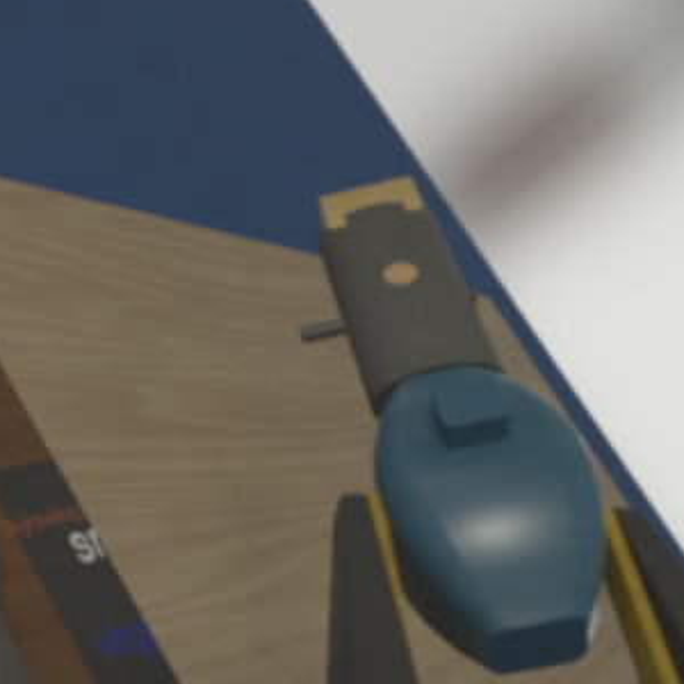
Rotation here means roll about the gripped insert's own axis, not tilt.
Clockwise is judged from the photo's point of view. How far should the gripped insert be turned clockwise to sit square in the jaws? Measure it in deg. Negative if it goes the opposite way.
16
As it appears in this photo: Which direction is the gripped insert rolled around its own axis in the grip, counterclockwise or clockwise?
Counterclockwise
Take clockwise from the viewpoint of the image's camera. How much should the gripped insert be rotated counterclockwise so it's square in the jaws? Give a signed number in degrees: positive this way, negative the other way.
-16
